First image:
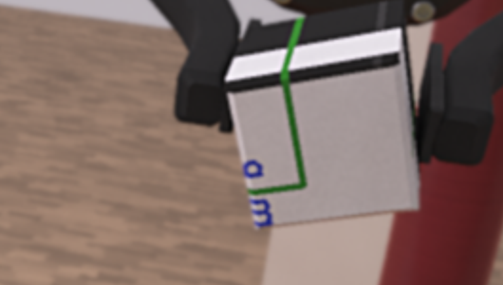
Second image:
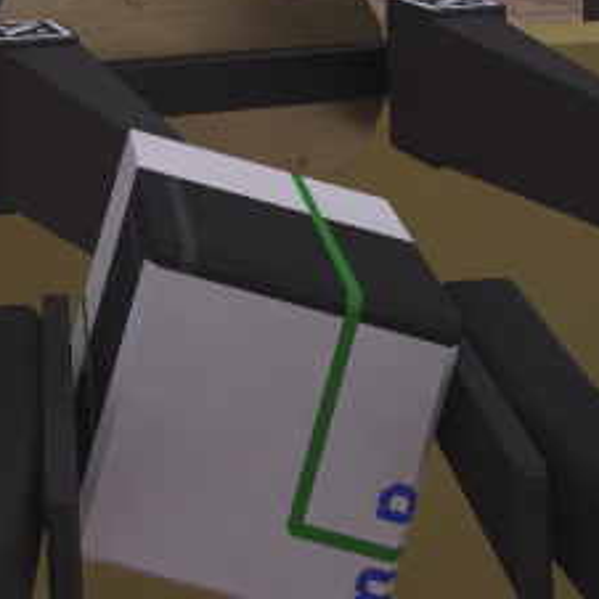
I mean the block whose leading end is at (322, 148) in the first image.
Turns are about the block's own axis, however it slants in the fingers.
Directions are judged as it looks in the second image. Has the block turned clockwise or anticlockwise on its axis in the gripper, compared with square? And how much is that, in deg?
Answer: clockwise, 18°
